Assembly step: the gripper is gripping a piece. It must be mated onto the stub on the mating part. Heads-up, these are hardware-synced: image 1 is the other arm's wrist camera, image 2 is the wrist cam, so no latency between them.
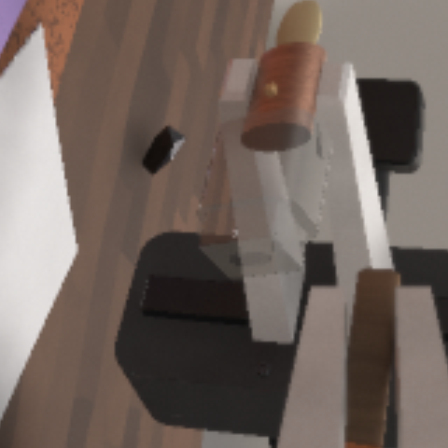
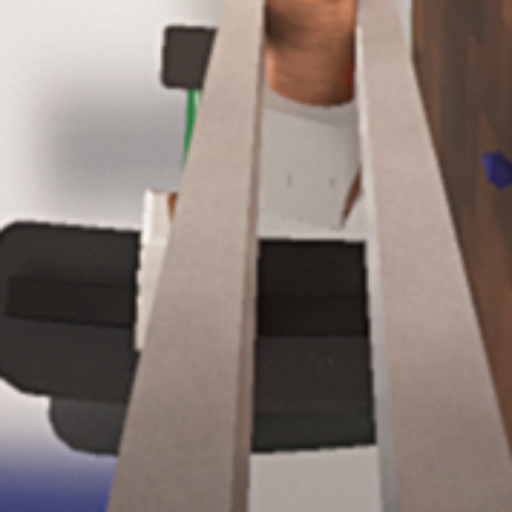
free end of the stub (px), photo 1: (379, 271)
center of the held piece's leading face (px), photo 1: (249, 259)
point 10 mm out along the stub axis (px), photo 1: (384, 228)
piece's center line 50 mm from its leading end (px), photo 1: (288, 75)
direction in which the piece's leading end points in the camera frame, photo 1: [-0.10, 0.77, -0.63]
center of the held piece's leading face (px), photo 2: (311, 199)
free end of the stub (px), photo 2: (185, 196)
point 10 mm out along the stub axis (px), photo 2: (181, 164)
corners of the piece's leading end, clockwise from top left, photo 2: (283, 167), (361, 188), (341, 233), (259, 210)
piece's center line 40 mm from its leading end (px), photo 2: (310, 52)
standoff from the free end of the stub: 1.9 mm
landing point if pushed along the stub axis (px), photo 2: (311, 205)
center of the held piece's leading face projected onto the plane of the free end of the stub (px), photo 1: (248, 267)

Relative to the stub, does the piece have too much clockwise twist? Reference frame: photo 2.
Yes.

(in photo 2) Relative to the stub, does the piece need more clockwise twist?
No.

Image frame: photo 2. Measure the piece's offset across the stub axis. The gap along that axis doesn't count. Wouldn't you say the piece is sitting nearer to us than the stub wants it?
Yes

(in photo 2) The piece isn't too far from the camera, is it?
No, it isn't.

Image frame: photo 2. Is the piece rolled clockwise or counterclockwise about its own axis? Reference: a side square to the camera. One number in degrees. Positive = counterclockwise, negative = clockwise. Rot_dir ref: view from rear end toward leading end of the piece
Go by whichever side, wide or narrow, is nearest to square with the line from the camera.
-20

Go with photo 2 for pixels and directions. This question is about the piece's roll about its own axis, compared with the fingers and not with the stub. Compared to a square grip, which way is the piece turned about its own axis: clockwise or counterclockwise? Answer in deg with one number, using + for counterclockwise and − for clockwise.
-20

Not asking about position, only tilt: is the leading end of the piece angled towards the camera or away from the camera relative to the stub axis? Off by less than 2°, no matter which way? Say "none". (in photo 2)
none

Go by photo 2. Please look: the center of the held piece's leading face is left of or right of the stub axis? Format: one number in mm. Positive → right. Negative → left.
26.0

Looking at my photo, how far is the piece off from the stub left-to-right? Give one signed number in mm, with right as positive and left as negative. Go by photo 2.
+26.0 mm
